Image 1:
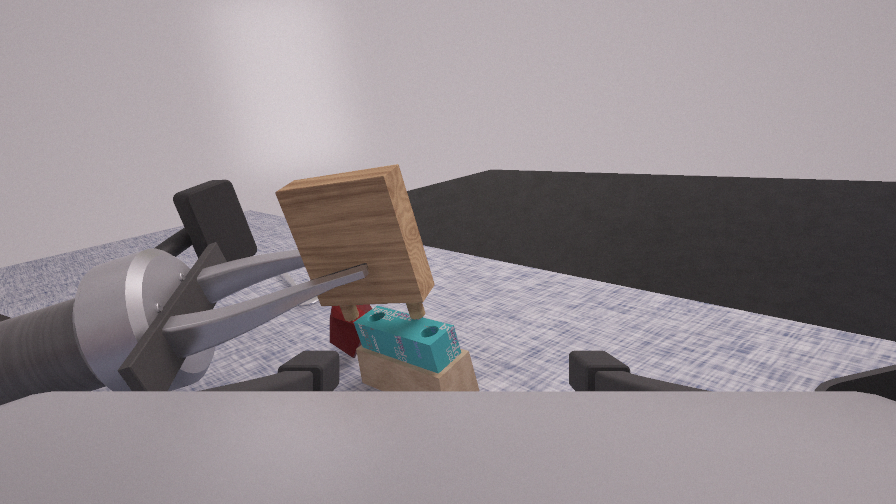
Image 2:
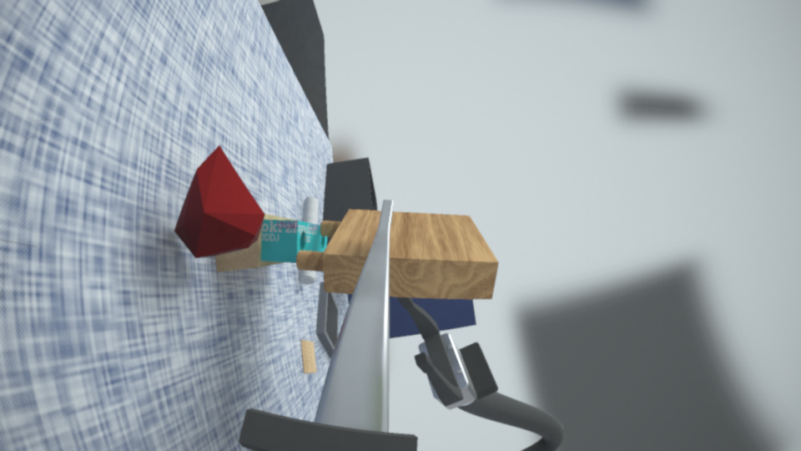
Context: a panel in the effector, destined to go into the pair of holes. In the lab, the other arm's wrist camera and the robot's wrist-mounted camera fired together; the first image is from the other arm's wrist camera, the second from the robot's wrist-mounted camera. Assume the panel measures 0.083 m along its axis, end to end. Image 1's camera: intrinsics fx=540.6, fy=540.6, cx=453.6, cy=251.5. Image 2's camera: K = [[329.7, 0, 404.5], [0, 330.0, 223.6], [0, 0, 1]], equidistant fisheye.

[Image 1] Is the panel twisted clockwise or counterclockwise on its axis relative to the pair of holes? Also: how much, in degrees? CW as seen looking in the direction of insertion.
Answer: Counterclockwise, 21°

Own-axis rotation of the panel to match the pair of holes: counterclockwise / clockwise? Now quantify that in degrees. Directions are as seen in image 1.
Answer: Clockwise, 21°

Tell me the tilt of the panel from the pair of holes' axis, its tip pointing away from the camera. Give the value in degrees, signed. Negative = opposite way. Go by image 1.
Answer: 0

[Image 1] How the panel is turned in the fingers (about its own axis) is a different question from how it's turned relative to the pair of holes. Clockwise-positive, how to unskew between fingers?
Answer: -26°

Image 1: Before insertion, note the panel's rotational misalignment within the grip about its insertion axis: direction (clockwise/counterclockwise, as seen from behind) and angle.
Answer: Clockwise, 26°

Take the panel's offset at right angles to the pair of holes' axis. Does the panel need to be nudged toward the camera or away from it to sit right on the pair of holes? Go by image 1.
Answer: Toward it

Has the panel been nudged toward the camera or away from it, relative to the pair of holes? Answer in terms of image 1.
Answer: Away from it

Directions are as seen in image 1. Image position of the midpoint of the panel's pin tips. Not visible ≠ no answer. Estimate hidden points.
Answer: (384, 316)

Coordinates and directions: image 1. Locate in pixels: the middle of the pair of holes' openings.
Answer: (401, 323)

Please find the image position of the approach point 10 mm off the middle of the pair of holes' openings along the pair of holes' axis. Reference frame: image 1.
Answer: (396, 308)

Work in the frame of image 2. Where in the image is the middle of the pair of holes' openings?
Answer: (314, 241)

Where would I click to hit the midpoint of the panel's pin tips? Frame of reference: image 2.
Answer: (311, 242)

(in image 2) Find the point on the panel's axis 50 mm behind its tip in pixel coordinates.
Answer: (413, 248)

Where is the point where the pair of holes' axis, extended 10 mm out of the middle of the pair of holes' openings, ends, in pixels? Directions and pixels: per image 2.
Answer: (332, 242)

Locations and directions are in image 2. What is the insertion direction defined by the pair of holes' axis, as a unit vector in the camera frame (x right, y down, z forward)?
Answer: [-1.00, -0.03, -0.02]

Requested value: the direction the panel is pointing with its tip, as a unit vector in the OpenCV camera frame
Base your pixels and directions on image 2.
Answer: [-1.00, -0.05, -0.01]

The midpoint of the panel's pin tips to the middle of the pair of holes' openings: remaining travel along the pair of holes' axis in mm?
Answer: 1.8 mm

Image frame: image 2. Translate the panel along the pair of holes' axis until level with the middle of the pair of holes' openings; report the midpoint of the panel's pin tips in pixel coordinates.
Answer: (307, 242)

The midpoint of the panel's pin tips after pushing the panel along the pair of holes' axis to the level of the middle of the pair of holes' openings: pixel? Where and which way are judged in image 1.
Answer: (385, 319)
